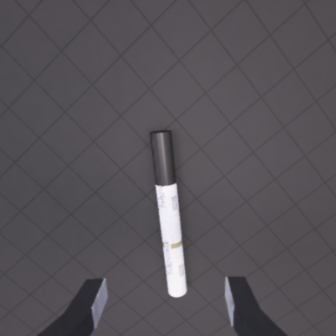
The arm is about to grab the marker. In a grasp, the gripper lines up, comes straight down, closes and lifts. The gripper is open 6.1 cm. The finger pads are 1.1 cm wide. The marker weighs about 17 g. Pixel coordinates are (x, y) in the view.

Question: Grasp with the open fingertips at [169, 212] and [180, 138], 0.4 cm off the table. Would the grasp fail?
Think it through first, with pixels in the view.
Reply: Way in: a finger hits the marker at [169, 219].
Answer: Yes.
